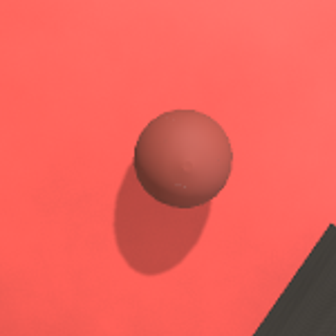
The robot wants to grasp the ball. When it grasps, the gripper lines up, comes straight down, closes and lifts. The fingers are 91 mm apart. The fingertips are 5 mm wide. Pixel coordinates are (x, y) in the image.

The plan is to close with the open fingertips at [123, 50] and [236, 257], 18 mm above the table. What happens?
It's held firmly, and lifts cleanly.
